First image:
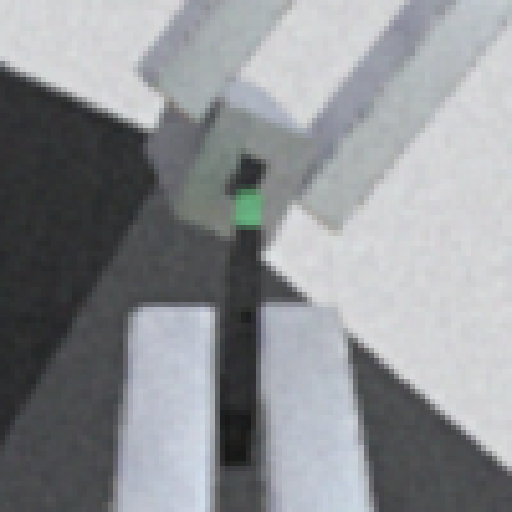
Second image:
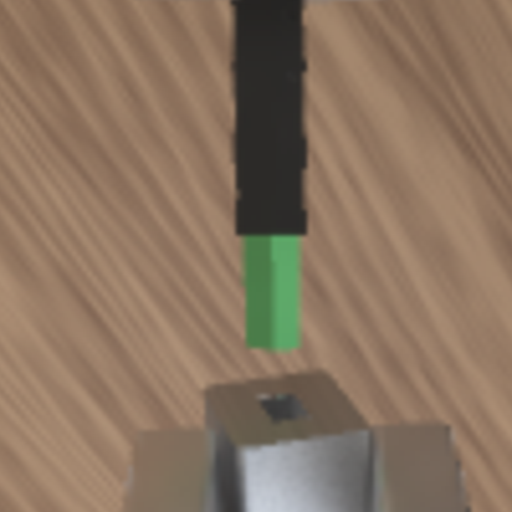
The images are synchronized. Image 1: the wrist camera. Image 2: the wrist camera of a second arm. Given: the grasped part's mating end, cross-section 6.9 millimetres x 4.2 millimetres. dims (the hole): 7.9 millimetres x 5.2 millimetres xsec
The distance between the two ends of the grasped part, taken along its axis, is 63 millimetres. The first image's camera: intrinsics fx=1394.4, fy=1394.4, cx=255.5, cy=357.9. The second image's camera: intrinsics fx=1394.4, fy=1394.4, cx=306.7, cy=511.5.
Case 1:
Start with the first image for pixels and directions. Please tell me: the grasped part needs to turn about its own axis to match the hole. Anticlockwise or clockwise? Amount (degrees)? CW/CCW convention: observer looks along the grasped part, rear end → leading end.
Hard to tell from this view: probably between 27° clockwise and 3° anticlockwise. A closer look or another angle would help.
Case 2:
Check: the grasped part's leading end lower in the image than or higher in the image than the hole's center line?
lower
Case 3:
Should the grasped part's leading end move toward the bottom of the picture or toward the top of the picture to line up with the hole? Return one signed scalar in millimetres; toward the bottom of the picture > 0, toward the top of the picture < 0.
-3.3
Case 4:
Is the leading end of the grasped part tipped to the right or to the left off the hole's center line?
right
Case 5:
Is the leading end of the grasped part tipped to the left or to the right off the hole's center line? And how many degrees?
11° right
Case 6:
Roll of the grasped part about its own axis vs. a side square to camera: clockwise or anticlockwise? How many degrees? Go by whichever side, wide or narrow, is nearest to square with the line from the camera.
Unclear from this view: probably between 20° clockwise and 10° anticlockwise. I'd look again from closer, or from another side.
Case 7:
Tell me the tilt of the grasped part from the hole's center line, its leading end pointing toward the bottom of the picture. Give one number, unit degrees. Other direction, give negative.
-11
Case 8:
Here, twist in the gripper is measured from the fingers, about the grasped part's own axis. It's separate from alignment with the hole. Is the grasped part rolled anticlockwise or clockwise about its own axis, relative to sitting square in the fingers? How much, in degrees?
Can't tell exactly from this view: probably between 21° clockwise and 9° anticlockwise. I'd look again from closer, or from another side.
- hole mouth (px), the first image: (246, 178)
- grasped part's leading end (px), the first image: (247, 209)
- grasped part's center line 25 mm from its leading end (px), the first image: (243, 286)
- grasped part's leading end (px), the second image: (272, 347)
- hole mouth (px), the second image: (284, 407)
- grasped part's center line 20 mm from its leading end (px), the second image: (270, 196)
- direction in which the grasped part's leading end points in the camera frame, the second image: [0.01, 0.97, 0.22]
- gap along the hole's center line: 7.4 mm
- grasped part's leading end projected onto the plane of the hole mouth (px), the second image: (274, 397)
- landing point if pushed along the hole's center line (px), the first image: (240, 197)
